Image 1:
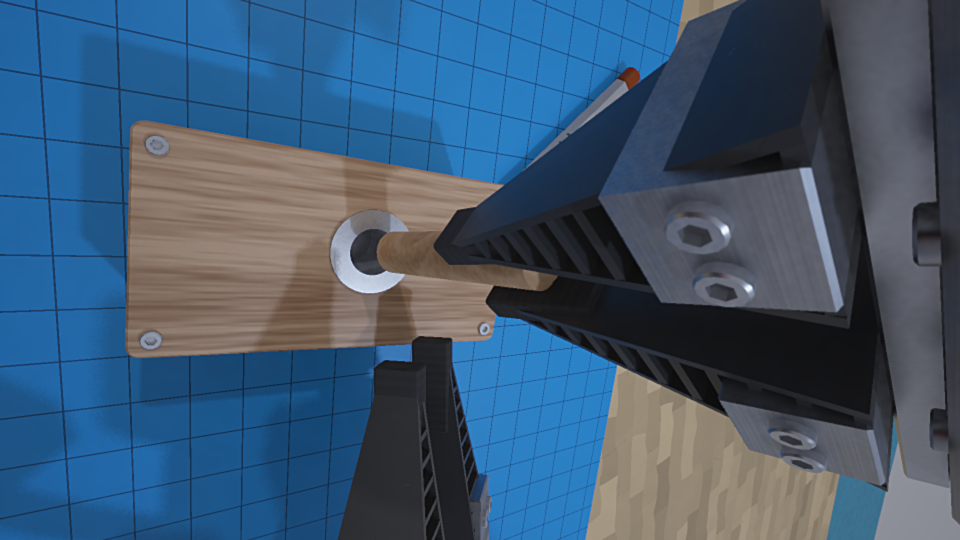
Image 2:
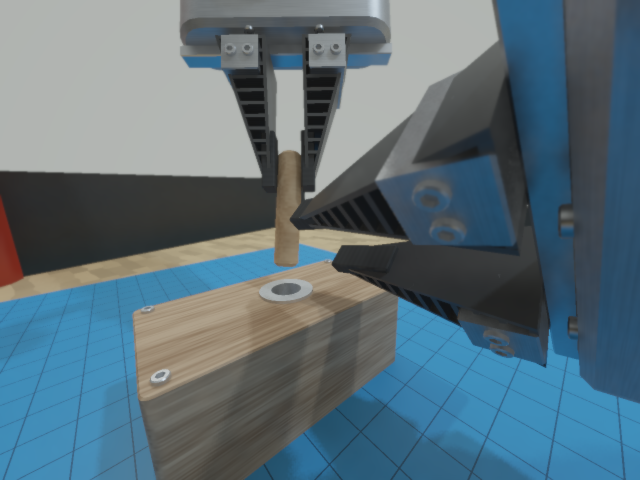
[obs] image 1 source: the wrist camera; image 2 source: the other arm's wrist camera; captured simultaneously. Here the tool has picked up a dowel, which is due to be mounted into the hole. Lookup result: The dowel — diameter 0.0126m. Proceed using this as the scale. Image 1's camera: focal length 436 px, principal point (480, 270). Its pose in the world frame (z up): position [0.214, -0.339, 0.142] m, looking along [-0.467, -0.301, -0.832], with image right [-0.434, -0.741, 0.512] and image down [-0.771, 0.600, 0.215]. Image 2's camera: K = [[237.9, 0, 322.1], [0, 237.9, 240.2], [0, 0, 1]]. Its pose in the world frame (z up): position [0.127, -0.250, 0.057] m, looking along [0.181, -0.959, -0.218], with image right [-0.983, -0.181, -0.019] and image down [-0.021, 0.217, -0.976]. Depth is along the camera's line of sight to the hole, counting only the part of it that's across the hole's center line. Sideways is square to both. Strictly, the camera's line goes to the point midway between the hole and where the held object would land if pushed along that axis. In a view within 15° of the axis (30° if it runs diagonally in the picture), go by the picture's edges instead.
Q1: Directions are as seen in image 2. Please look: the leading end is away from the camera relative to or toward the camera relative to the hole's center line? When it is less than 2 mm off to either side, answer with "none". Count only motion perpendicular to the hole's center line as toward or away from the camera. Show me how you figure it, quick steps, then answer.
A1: Image 2: leading end at (285, 266), hole at (286, 288)
Image 1: leading end at (392, 252), hole at (373, 252)
Let g be the gap along the axis, d the offset away from image 2's camera, and s the offset to the right in image 2
s ≈ 0.5 mm
In image 2 it looks 11.5 mm out along the axis: 0.92 g + 0.4 d = 11.5
In image 1 it looks -2.9 mm across the axis (down is positive): -1.0 d + 0.06 s = -2.9
Solving: g = 11.2 mm, d = 2.9 mm
Final answer: away
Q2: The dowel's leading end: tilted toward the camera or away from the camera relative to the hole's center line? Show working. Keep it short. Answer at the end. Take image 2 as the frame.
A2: If it were straight, the dowel would be seen about 72° from end-on
It's seen about 86° from end-on
Its tail end leans 86 - 72 = 14° away from the camera, so its leading end points toward the camera
Final answer: toward
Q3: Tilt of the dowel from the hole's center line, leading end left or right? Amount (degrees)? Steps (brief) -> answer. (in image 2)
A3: Leading end at (285, 266)
50 mm back along its center line: (290, 170)
If it were straight, that would be at (280, 165)
The difference has a component of 9.9 px right
At about 2.02 px/mm, that's 9.9 / 2.02 = 4.9 mm
Its tail end leans asin(4.9 / 50) = 6° that way, so its leading end points left
Final answer: left, 6 deg
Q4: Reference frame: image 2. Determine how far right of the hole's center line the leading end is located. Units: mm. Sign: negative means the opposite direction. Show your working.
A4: Leading end at (285, 266), hole at (286, 288)
Gap along the axis ≈ 11.3 mm
Pushed straight in, it lands at (287, 286)
Its miss has a component of 0.9 px right
Scale that way ≈ 1.94 px/mm
Offset = 0.9 / 1.94 = 0.5 mm
Final answer: 0.5
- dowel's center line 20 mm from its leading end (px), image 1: (432, 254)
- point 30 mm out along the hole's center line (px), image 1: (408, 272)
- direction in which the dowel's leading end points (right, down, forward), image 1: [-0.69, -0.06, 0.72]
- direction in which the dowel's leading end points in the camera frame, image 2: [-0.04, 1.00, -0.03]
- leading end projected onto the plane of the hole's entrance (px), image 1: (380, 245)
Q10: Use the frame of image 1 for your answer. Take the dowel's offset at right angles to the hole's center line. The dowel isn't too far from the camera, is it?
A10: Yes, it is.
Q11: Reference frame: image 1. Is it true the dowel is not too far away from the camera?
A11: No
